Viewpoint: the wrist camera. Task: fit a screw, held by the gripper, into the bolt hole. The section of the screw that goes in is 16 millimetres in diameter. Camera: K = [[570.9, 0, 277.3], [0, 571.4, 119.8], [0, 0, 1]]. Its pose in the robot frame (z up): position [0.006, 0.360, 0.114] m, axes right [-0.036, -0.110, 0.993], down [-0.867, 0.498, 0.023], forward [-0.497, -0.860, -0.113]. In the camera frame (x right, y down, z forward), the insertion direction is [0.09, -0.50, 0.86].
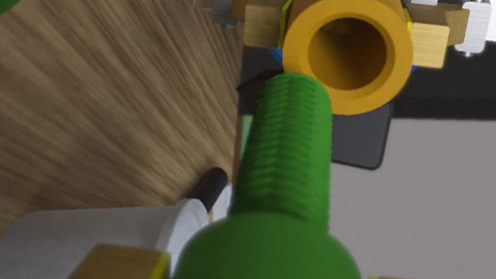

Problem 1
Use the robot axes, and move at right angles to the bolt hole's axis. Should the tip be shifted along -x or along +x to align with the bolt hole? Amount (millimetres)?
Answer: +x, 7 mm

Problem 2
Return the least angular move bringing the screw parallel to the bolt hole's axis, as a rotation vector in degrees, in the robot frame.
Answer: [0, 0, 0]

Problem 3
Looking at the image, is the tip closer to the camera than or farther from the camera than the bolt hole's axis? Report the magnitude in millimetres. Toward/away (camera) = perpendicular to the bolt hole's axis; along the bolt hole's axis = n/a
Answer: Farther, 7 mm

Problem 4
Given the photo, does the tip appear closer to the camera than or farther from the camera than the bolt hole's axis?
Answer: Farther

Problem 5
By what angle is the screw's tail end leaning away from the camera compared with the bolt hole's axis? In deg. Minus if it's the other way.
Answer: 0

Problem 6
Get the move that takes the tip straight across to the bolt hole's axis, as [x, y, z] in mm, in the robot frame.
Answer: [6.8, -0.2, 10.8]

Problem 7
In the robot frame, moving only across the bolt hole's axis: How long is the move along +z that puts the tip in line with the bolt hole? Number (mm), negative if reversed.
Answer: 11

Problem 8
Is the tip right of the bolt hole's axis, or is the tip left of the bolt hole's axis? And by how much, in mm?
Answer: Left, 10 mm

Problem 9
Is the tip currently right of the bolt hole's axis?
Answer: No
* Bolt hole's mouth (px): [347, 58]
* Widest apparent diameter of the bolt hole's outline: 81 px
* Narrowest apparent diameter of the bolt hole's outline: 73 px
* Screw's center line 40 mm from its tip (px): [275, 233]
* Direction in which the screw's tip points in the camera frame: [0.09, -0.50, 0.86]
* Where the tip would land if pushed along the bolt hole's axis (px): [297, 86]
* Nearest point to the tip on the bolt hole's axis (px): [347, 76]
